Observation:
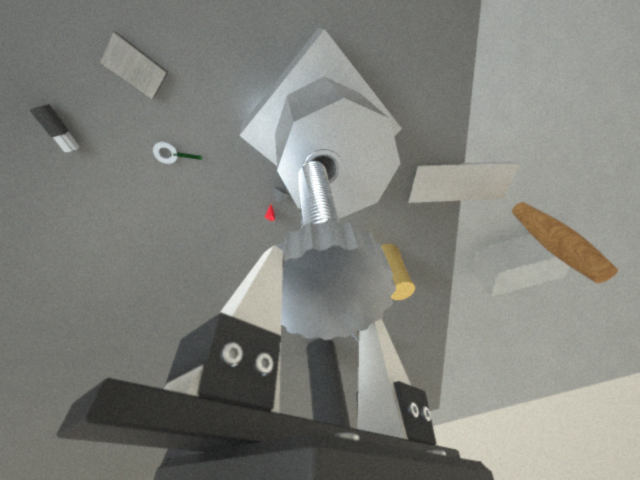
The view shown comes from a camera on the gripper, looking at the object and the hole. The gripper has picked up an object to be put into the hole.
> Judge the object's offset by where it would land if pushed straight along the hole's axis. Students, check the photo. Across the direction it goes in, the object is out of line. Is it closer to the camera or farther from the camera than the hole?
Closer

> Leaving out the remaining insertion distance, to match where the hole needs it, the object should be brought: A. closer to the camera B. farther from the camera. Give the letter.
B

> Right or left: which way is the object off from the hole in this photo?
It's off to the left.

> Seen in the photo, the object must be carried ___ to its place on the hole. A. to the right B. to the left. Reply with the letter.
A

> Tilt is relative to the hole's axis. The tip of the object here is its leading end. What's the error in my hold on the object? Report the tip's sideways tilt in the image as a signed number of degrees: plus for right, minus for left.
3°

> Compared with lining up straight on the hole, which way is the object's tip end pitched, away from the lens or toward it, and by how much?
Away from the lens, 4°
